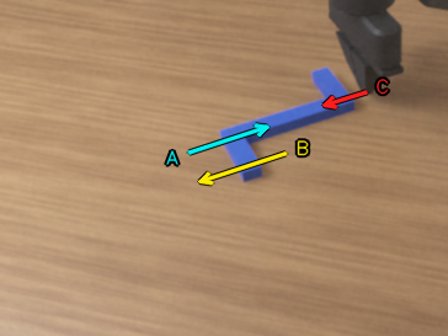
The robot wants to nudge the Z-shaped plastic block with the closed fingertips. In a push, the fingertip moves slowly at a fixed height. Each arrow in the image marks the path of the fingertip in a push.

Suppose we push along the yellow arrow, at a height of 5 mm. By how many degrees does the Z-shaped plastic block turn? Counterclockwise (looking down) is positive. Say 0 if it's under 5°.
-15
